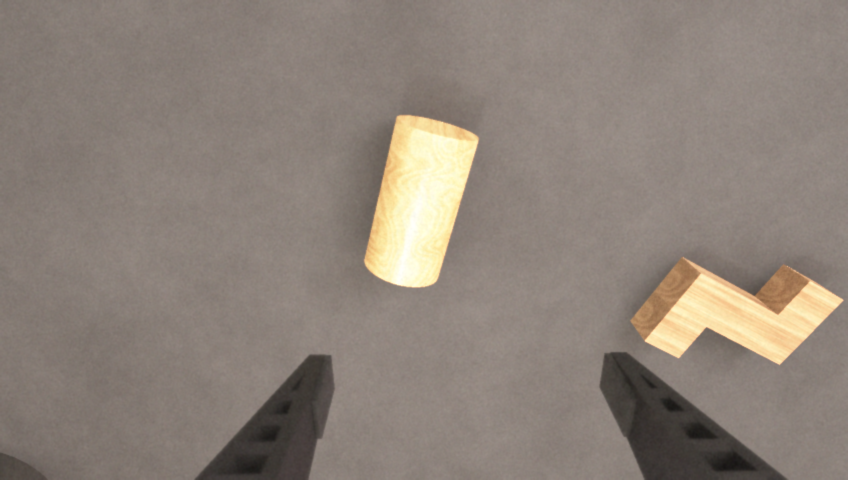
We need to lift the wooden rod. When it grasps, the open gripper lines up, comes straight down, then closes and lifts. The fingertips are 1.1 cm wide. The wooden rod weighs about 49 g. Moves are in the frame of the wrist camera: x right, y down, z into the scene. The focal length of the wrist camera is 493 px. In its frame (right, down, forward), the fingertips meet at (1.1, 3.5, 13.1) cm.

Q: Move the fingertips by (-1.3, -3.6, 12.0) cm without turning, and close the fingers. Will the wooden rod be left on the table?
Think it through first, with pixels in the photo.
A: Open fingertips: (350, 238) and (490, 237)
Their height above the table: 1.3 cm
Way in: clear.
The fingers overlap it by 2.5 cm from their tips.
Width at the pads: 3.9 cm
Once gripped, the pads press on it about 10° from head-on.
Weight: about 49 g
Center of mass: (418, 201), 2.2 cm horizontally from the middle of where it's gripped
The pads can hold that.
Answer: No.

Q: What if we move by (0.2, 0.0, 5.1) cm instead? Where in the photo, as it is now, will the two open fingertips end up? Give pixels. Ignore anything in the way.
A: (365, 335) and (558, 333)

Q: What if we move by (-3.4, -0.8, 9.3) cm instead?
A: (296, 299) and (453, 298)

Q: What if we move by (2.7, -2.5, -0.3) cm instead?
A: (436, 277) and (711, 275)

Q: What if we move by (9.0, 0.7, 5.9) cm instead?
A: (593, 348) and (778, 347)
